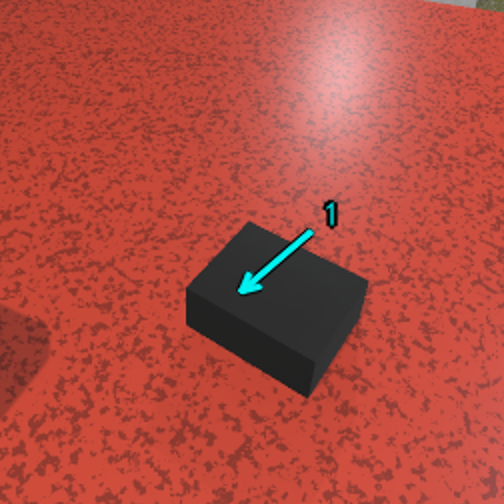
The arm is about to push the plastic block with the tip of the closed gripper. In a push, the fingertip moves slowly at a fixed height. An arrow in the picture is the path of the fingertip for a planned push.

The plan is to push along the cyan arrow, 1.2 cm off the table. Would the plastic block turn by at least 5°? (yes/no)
yes
